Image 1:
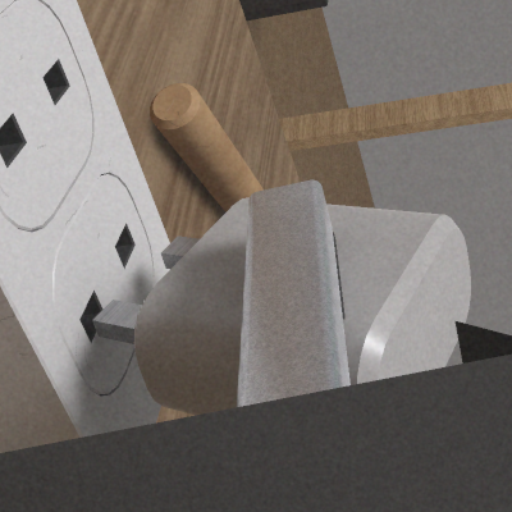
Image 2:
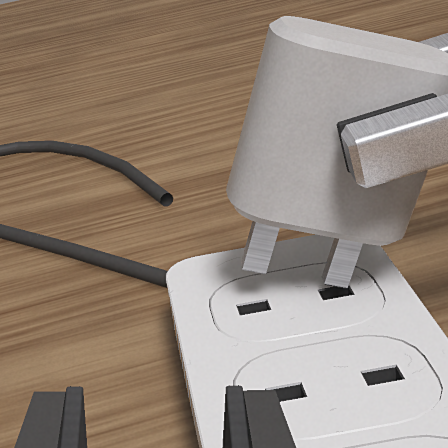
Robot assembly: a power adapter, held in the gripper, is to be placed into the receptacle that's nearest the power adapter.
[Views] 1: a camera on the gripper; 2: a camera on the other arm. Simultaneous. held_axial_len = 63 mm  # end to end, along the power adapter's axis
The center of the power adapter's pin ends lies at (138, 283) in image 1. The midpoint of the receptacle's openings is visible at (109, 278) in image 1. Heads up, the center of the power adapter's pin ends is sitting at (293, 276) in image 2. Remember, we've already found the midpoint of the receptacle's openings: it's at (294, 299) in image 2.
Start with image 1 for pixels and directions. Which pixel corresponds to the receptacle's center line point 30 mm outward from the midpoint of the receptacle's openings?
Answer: (250, 262)

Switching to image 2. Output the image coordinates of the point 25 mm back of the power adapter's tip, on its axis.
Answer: (321, 189)

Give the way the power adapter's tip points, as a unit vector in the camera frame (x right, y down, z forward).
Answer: [-0.20, 0.87, 0.45]

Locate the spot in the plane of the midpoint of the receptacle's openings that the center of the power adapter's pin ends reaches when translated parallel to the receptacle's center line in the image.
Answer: (295, 296)

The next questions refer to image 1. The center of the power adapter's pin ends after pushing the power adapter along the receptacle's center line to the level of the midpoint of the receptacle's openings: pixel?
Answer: (111, 286)

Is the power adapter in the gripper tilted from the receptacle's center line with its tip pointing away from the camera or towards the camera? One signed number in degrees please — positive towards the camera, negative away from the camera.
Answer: -17.4

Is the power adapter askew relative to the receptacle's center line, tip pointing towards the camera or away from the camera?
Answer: away

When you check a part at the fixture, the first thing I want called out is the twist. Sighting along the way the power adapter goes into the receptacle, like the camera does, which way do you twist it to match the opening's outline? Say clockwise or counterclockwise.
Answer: counterclockwise

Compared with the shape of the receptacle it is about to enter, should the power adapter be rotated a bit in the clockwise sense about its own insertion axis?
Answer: No

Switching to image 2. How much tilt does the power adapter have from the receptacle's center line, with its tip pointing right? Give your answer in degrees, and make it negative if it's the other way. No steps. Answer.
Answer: -20.9
